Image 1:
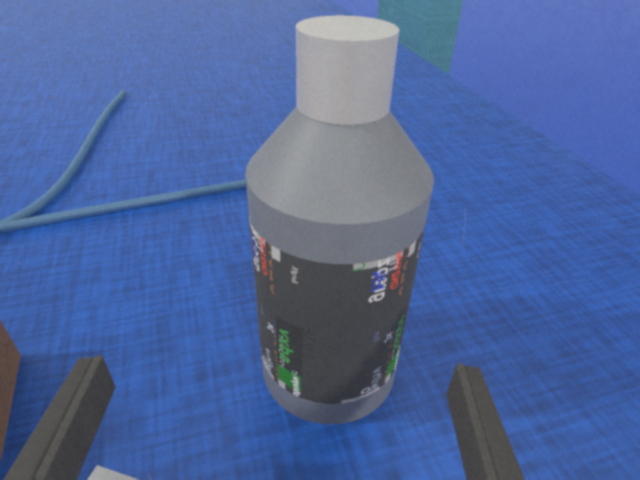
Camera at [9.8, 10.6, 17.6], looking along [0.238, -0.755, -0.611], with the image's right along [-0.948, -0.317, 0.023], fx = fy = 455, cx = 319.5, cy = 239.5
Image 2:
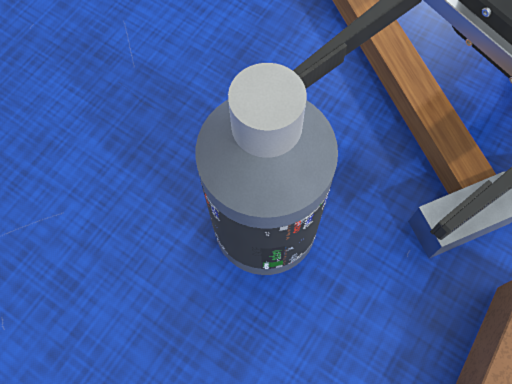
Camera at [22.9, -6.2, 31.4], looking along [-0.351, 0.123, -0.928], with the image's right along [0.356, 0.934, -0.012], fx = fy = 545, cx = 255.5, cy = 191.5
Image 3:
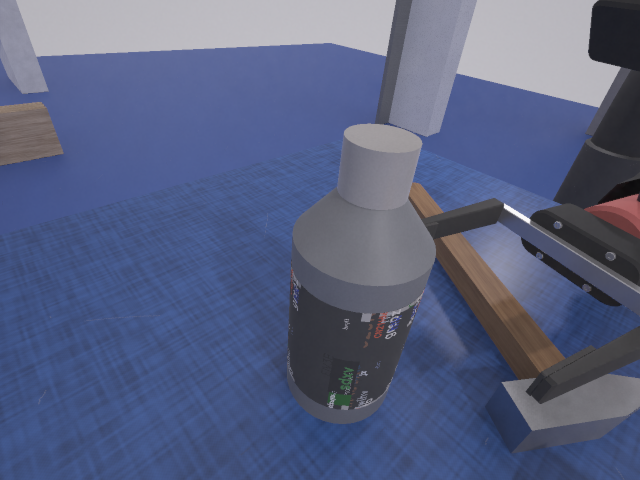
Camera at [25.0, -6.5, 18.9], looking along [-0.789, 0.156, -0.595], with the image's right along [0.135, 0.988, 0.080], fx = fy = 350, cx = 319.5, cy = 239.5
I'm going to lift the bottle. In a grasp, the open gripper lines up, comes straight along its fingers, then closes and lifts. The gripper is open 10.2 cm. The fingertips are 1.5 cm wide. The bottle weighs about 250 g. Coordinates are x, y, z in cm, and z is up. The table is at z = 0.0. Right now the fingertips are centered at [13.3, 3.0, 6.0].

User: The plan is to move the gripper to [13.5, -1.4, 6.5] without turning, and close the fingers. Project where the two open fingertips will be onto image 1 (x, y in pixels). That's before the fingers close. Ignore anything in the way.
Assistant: [182, 267] and [459, 274]

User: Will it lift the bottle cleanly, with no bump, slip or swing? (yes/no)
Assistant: yes

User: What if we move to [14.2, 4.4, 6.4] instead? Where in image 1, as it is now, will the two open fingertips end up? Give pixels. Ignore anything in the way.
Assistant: [45, 393] and [415, 401]

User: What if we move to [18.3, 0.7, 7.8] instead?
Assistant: [18, 243] and [319, 250]

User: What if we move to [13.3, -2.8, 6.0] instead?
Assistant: [208, 254] and [465, 260]

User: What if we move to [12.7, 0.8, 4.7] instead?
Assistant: [176, 348] and [466, 355]
